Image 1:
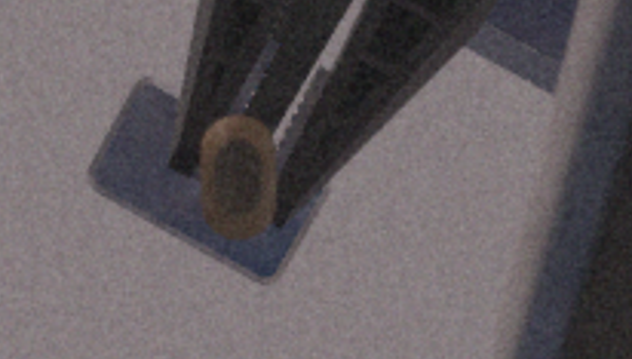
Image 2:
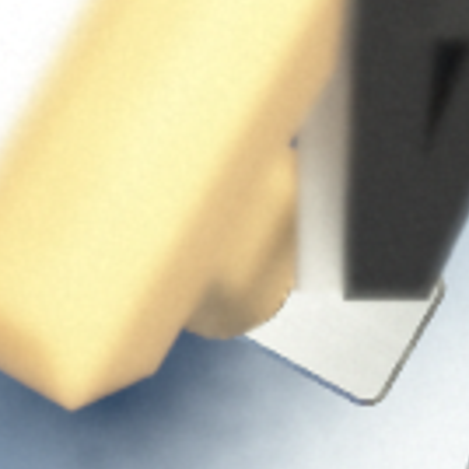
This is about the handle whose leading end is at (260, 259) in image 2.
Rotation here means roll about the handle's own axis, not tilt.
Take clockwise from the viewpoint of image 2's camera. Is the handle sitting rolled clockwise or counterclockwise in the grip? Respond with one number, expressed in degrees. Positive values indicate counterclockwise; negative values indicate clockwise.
-30

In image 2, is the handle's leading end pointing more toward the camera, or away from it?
away

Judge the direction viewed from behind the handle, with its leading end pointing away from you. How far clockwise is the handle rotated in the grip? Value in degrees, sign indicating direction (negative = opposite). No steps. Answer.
30

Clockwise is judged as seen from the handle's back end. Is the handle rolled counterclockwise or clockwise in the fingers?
clockwise

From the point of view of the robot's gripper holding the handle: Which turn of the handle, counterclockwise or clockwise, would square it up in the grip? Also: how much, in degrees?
30° counterclockwise
